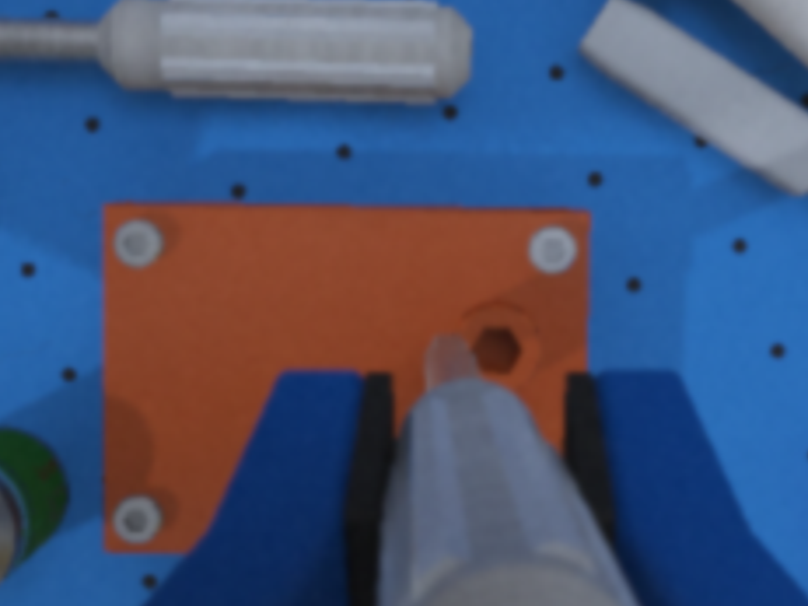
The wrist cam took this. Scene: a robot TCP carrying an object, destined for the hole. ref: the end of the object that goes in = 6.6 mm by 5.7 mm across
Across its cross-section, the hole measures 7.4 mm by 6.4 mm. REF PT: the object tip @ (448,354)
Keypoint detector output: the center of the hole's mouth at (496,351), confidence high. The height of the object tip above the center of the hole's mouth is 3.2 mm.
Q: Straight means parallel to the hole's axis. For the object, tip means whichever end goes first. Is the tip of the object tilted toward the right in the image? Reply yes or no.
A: no
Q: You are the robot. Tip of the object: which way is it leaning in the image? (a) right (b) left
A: b
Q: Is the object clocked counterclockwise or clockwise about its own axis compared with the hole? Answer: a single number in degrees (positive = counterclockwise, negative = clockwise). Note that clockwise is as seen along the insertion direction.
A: 1
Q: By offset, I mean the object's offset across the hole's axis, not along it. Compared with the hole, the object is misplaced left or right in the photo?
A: Left
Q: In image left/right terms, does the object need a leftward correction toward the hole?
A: No
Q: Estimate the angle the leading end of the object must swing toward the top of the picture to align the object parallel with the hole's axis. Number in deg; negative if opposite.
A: 0
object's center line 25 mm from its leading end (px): (456,393)
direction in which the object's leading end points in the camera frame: [-0.07, -0.04, 1.00]
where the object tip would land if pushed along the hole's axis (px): (448,350)
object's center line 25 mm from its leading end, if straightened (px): (442,393)
